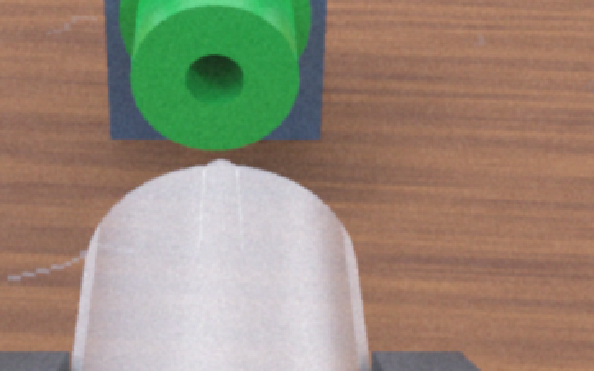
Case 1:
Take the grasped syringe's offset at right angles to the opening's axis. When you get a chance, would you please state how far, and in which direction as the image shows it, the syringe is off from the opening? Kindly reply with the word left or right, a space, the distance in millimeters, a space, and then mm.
right 0.6 mm

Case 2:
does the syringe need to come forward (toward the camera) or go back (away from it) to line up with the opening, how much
back, 1.6 mm

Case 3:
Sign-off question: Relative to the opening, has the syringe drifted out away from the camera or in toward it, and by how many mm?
In toward the camera, 1.6 mm
